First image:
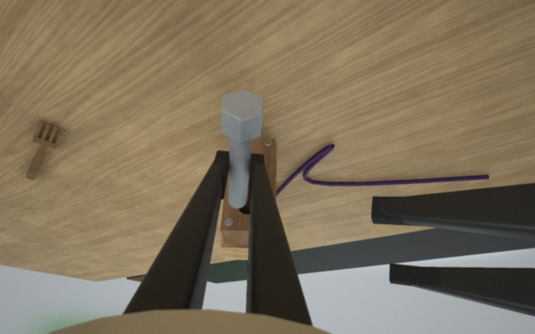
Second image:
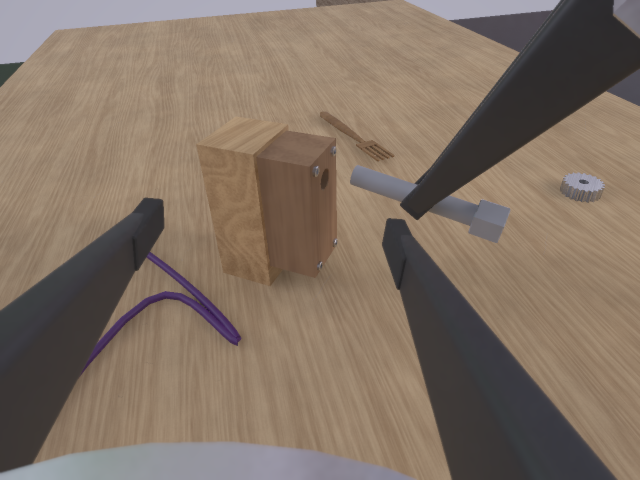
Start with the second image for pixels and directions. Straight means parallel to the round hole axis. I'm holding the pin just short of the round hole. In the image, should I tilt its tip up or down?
Down

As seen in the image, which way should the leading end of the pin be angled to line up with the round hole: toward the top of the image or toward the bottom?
bottom

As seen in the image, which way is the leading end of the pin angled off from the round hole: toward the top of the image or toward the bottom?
top

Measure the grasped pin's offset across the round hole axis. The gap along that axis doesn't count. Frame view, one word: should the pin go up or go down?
down

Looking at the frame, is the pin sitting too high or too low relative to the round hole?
Too high

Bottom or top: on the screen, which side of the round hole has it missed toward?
top

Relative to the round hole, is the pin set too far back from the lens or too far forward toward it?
Too far back from the lens, 3.2 mm.

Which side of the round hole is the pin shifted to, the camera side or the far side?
The far side, 3.2 mm.

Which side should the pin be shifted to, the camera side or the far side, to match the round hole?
The camera side, 3.2 mm.
